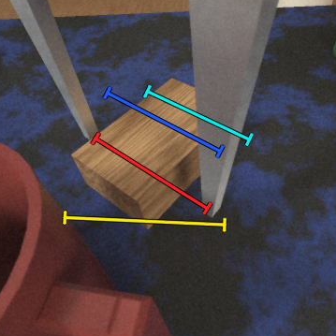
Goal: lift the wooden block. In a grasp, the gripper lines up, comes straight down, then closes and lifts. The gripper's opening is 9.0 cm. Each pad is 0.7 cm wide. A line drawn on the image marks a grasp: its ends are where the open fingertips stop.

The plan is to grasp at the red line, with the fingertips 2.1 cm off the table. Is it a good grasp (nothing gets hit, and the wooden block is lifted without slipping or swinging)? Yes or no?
Yes
